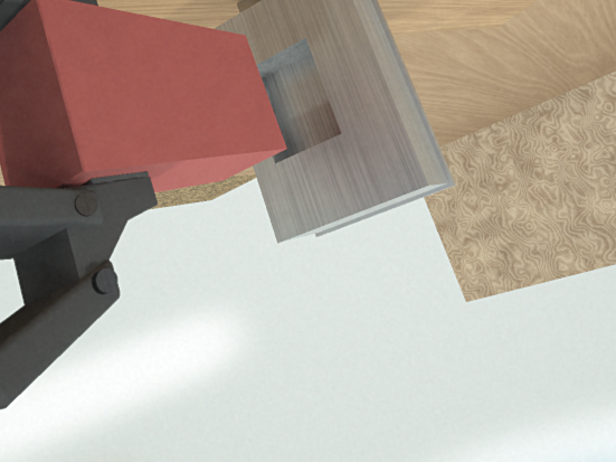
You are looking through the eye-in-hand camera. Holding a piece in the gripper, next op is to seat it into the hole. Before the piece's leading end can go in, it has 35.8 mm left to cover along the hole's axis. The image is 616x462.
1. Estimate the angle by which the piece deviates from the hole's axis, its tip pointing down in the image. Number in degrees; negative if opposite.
-8

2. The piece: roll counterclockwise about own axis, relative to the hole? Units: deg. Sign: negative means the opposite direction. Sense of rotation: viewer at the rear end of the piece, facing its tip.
0

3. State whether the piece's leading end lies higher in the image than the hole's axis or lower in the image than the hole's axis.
lower

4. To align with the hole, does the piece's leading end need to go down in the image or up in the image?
up

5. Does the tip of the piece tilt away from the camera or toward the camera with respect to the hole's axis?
toward

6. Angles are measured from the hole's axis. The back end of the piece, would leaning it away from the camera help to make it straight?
No

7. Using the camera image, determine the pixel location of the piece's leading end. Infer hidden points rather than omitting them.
[234, 109]

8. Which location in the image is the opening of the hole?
[290, 100]

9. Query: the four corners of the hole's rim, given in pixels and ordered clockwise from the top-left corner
[244, 71], [305, 37], [341, 133], [275, 163]

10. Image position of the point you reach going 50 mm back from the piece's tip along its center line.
[103, 109]

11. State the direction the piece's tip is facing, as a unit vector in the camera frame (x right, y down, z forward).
[0.53, -0.01, 0.85]

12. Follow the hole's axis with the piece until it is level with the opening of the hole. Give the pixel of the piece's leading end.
[284, 119]

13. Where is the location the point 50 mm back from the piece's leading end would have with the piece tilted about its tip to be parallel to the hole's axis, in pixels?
[120, 86]
